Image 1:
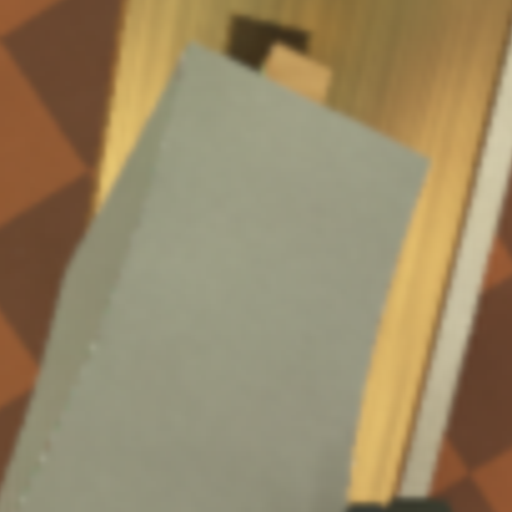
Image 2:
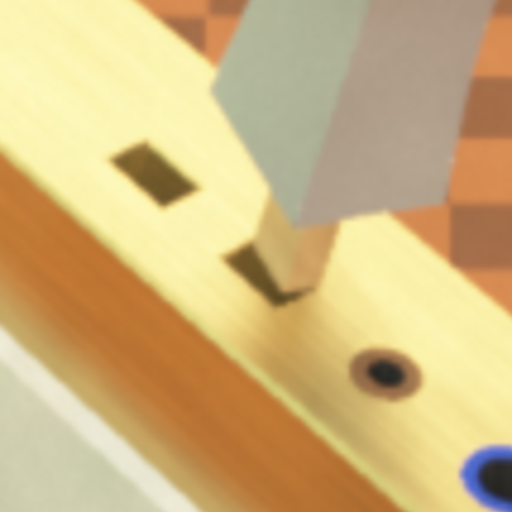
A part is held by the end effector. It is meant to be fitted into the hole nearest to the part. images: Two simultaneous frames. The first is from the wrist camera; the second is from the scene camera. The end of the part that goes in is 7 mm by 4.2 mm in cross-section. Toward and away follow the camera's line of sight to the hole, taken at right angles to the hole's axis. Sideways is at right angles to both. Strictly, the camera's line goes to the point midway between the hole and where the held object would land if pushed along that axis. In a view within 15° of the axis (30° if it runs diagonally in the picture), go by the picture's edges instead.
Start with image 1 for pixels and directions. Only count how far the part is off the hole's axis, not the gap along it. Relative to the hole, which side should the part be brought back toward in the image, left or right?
Left
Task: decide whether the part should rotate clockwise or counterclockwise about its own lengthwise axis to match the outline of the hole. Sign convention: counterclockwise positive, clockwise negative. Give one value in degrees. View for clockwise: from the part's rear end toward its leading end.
+16.3
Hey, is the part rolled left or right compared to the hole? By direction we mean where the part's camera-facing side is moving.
right
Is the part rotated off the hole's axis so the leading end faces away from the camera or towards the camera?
towards
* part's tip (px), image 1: (282, 93)
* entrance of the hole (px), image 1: (261, 78)
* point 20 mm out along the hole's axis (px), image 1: (196, 218)
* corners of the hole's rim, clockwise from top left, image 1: (234, 17), (307, 35), (287, 137), (215, 120)
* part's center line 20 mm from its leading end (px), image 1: (234, 256)
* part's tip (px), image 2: (285, 265)
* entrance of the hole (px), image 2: (268, 271)
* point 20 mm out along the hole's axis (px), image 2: (302, 114)
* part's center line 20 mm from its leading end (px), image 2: (336, 112)
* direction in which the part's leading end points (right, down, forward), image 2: [-0.23, 0.77, 0.60]
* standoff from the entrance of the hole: 0.4 mm
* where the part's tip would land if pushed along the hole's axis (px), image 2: (285, 268)
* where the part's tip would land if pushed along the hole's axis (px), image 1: (283, 91)
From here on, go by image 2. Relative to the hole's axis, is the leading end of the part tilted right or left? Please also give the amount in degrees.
4.5 deg left
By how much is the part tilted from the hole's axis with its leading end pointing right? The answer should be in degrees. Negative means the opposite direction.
-4.5
